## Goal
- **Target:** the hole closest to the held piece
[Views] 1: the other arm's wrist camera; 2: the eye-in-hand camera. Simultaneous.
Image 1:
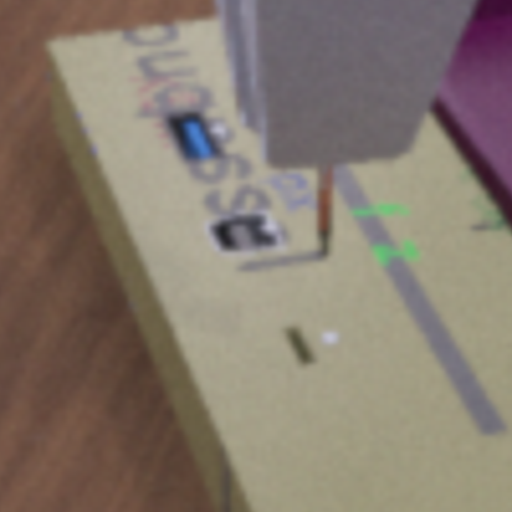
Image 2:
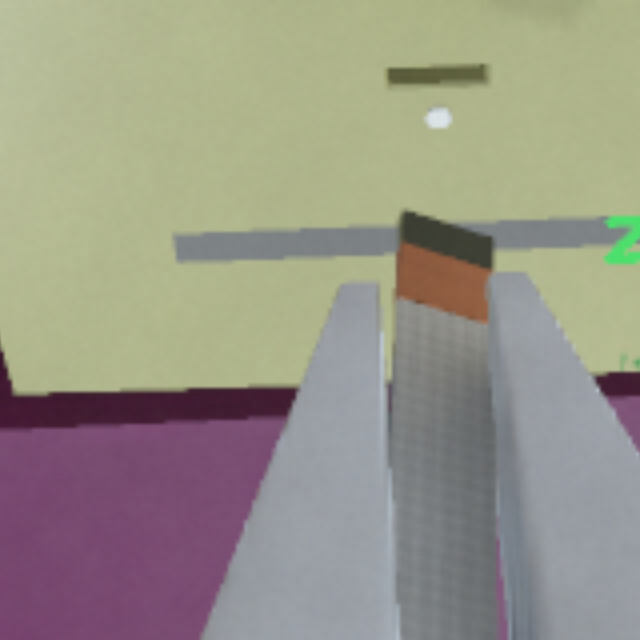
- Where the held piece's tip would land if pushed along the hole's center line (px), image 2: (440, 109)
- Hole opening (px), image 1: (299, 345)
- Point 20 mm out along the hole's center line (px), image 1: (301, 207)
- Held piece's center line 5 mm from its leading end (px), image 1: (325, 206)

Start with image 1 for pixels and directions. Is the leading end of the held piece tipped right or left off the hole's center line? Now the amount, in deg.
3° right
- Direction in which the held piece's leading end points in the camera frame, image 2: [0.03, -0.61, 0.79]

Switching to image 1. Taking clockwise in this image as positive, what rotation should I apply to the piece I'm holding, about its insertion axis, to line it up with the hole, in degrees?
-23°

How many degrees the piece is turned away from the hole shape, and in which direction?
23° clockwise
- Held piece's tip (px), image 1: (326, 240)
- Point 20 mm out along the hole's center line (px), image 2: (444, 242)
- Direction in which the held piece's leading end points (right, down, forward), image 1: [0.04, 0.74, 0.67]
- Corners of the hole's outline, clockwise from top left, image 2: (388, 70), (485, 66), (485, 83), (389, 87)
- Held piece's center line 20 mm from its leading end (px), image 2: (442, 414)

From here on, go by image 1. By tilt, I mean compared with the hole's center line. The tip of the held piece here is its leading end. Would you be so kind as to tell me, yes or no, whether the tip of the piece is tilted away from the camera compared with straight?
Yes

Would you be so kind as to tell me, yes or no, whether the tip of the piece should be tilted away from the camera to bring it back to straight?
No
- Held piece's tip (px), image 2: (446, 228)

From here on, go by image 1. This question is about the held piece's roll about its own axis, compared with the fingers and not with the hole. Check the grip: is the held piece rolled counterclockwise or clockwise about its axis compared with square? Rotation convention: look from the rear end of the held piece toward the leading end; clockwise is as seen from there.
Clockwise

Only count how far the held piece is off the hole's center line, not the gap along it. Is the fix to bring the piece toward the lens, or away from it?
Toward the lens, 1.2 mm.
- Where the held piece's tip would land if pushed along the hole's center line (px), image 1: (324, 339)
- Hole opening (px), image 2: (437, 77)

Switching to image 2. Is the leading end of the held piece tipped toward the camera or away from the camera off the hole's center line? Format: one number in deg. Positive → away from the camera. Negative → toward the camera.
+4

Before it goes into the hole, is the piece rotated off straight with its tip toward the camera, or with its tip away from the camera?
It's rotated with its tip away from the camera.
